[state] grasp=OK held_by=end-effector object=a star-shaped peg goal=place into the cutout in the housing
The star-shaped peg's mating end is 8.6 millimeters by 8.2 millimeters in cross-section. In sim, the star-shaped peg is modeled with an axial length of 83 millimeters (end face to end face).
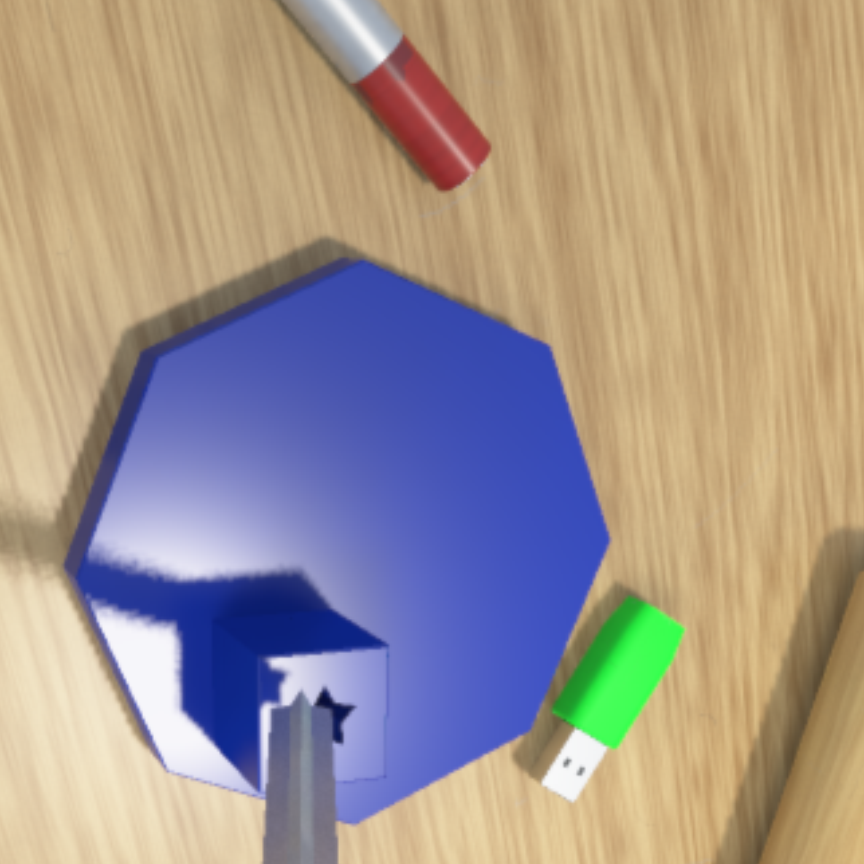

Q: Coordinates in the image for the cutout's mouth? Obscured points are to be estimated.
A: (324, 719)
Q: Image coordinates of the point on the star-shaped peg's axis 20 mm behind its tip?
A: (300, 776)
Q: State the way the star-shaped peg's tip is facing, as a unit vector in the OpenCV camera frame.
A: [0.01, -0.38, 0.92]
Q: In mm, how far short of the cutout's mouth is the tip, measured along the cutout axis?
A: 8.6 mm
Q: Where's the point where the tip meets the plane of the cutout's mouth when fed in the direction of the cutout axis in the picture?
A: (281, 701)
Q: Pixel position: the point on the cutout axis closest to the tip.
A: (345, 736)
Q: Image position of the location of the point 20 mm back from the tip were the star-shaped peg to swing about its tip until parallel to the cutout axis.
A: (352, 762)
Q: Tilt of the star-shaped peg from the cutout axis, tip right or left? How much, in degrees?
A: 20 deg right
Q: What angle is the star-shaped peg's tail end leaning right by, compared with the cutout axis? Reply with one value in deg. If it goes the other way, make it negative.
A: -20
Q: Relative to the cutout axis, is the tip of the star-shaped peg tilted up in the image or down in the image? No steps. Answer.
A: Up
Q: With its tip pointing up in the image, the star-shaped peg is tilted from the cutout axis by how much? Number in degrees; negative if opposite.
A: 4
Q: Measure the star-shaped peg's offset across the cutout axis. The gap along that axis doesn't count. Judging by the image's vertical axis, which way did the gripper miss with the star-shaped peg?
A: Up
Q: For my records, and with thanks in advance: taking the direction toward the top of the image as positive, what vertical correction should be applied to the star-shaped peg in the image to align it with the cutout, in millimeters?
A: -3.5 mm
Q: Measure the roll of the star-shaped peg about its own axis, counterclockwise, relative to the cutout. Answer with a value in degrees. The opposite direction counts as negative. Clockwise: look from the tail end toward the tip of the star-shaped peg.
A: 0
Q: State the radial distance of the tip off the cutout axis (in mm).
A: 7.6
